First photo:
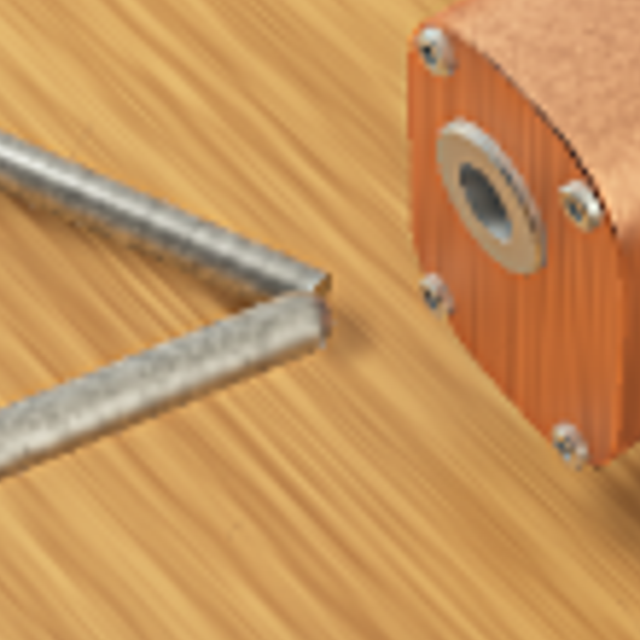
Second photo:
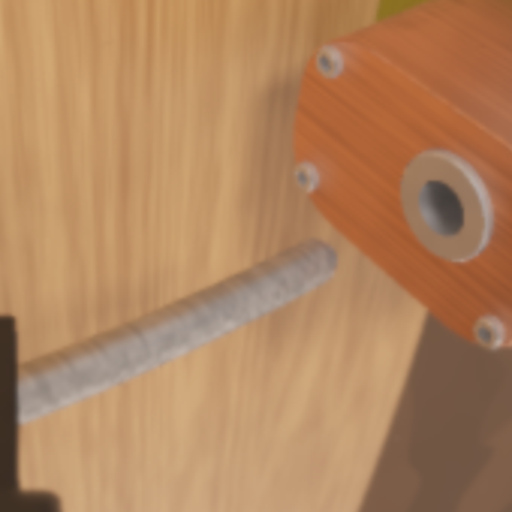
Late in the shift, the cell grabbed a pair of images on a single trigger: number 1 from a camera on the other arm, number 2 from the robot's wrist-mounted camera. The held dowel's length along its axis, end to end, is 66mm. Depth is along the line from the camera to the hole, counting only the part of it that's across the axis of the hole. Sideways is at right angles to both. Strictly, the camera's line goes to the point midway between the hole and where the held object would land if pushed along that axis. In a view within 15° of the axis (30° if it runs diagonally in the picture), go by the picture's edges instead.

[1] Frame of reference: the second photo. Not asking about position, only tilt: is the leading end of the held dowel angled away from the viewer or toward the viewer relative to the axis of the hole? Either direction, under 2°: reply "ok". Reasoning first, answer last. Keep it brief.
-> If it were straight, the held dowel would be seen about 57° from end-on
It's seen about 47° from end-on
Its tail end leans 57 - 47 = 10° toward the viewer, so its leading end points away from the viewer
Answer: Away
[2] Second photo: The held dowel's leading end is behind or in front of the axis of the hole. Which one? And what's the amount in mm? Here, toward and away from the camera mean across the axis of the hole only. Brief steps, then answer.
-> The second photo: leading end at x=328, y=254, hole at x=441, y=208
The first photo: leading end at x=328, y=311, hole at x=484, y=202
Let g be the gap along the axis, d the offset away from the second photo's camera, and s the offset downward in the second photo
s ≈ -1.7 mm
In the second photo it looks 13.9 mm out along the axis: 0.77 g + 0.64 d + 0.01 s = 13.9
In the first photo it looks 1.0 mm across the axis (down is positive): 1.0 d + 0.06 s = 1.0
Solving: g = 17.2 mm, d = 1.1 mm
Answer: Behind, 1.1 mm
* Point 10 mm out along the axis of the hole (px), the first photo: x=394, y=257
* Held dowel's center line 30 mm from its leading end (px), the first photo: x=14, y=438
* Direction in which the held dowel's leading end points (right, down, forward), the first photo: [0.85, -0.28, 0.44]
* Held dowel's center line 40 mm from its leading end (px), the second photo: x=41, y=386
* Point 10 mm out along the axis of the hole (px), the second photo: x=384, y=240
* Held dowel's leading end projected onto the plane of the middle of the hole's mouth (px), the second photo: x=430, y=199
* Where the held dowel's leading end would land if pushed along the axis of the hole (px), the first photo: x=484, y=215
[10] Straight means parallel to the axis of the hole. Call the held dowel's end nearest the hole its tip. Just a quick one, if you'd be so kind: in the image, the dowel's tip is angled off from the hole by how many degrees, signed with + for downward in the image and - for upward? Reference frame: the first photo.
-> +9°
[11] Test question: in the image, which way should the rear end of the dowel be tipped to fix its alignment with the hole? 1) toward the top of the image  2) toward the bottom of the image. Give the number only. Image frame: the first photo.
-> 2
